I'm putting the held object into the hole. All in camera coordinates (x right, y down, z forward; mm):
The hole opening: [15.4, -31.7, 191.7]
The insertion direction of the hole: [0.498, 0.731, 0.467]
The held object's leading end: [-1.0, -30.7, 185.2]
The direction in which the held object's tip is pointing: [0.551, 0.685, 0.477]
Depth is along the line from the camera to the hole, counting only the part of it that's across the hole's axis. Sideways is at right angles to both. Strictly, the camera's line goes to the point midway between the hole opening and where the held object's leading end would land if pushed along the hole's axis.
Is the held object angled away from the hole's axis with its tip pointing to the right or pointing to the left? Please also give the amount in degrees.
4° right

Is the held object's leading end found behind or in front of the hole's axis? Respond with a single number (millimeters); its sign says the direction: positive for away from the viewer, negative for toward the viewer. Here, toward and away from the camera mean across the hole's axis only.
-3.6

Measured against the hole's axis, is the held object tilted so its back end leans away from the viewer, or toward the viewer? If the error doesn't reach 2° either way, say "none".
none

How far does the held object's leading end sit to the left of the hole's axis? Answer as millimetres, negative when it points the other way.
13.7
